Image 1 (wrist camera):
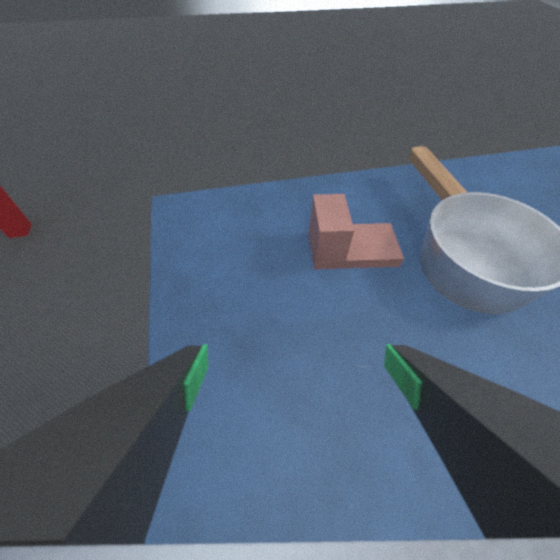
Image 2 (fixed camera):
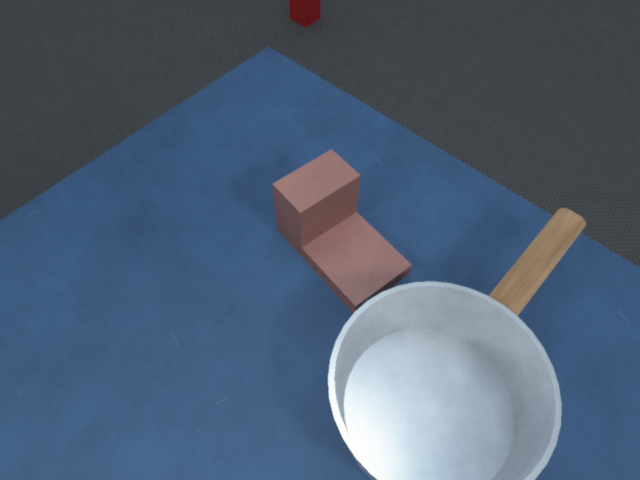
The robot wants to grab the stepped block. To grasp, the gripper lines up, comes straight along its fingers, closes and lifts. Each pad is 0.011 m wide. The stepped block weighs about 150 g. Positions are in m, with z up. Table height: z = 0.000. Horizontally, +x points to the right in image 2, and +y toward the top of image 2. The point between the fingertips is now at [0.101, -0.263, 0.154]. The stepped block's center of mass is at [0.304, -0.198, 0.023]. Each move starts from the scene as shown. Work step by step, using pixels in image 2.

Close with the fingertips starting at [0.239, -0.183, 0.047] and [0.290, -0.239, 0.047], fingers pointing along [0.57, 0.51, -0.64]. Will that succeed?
Open fingertips: [245, 186] and [309, 247]
Their height above the table: 0.047 m
Way in: clear.
Between the pads: nothing. They close 0.008 m short of it.
Answer: No

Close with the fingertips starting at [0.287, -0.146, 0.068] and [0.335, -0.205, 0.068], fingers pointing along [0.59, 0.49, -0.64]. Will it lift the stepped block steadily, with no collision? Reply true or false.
Open fingertips: [306, 133] and [373, 191]
Their height above the table: 0.068 m
Way in: clear.
Between the pads: nothing. They close 0.006 m to the side of it.
Answer: false
